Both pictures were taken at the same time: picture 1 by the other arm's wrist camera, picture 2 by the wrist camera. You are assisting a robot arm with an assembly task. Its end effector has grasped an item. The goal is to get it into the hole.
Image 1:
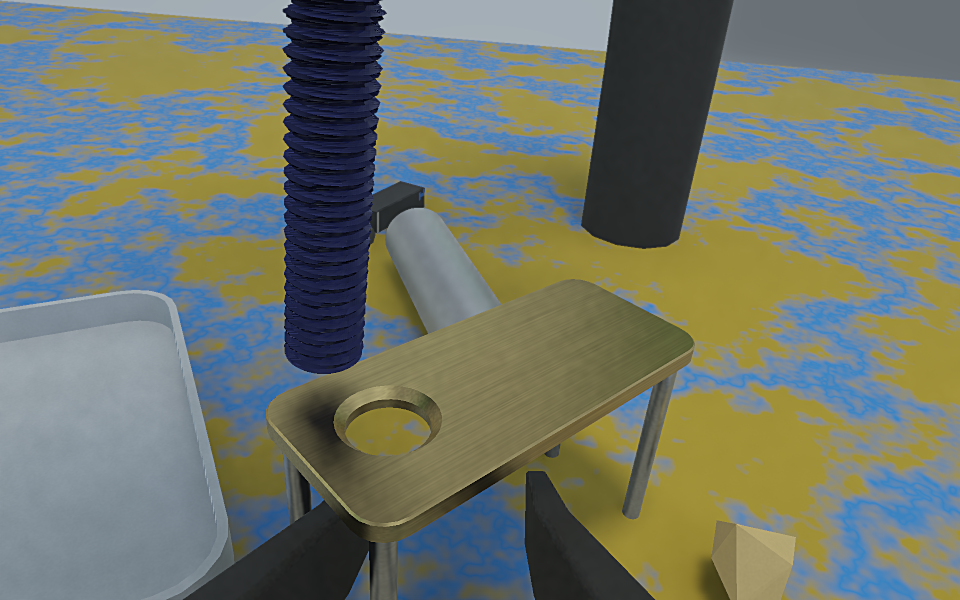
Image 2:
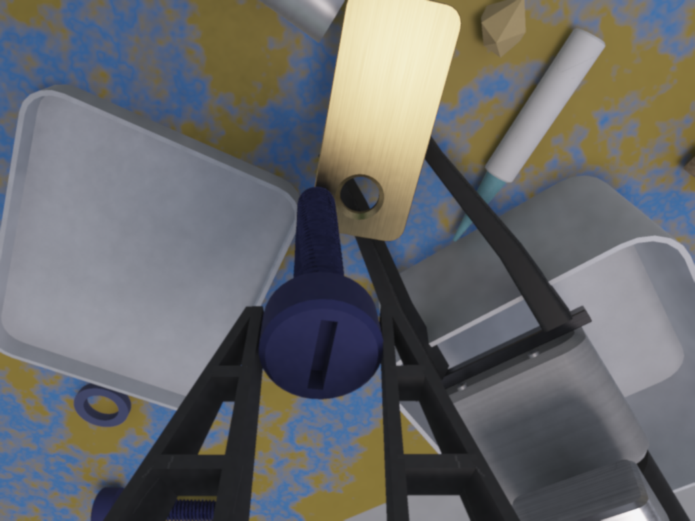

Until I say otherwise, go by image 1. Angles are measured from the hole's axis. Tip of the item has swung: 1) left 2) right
1
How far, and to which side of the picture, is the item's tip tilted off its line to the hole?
4° to the left
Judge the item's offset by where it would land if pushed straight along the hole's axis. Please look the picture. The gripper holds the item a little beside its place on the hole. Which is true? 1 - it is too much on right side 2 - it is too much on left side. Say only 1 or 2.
2
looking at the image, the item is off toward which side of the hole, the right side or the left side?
the left side
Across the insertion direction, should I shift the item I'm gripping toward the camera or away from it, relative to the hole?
I should shift it toward the camera.
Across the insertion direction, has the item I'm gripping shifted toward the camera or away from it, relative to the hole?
It has shifted away from the camera.
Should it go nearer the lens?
Yes
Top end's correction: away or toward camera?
away
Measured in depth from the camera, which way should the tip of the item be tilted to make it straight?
Toward the camera
